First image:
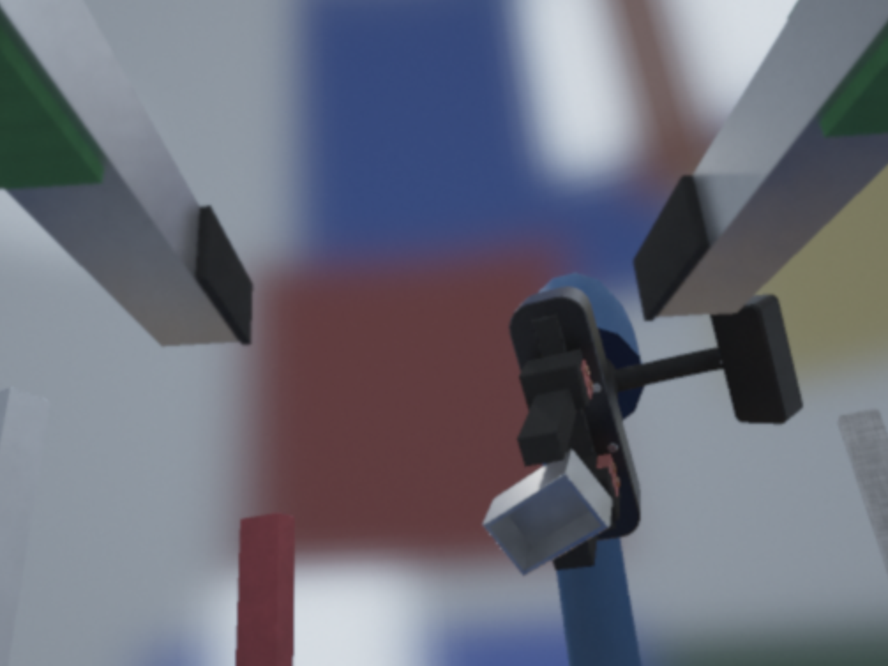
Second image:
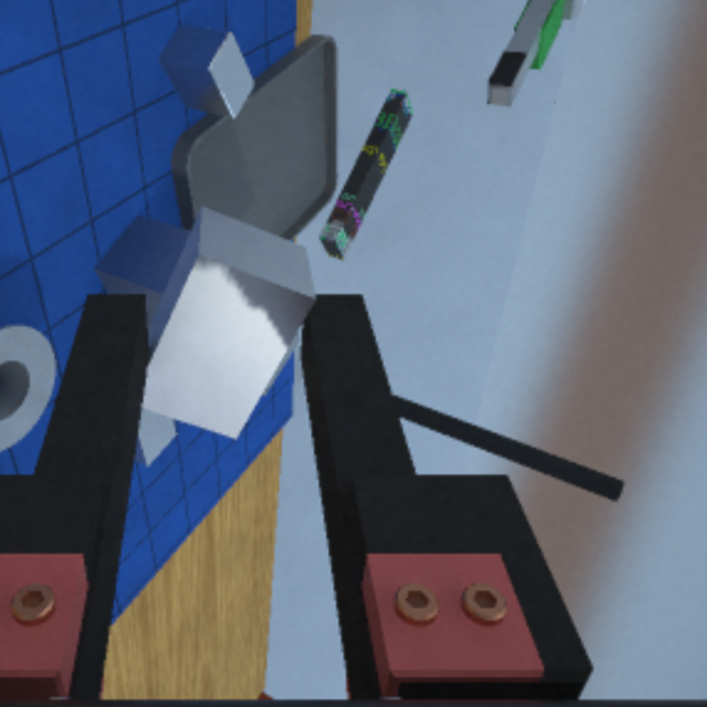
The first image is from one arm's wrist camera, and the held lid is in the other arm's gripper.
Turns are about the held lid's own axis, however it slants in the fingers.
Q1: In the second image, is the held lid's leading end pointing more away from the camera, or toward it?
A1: away
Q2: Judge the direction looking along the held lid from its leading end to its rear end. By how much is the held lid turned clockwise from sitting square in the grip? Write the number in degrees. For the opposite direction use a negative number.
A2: -23
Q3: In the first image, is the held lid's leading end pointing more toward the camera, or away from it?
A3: toward
